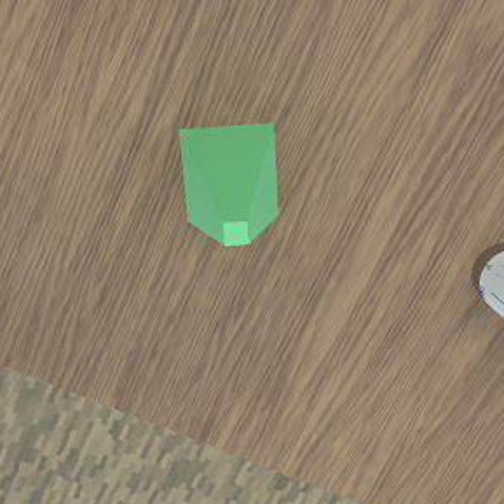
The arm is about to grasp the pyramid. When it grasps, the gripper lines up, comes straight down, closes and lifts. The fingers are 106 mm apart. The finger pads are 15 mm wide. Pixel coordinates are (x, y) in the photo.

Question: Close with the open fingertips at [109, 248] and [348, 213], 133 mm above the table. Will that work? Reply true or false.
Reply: true
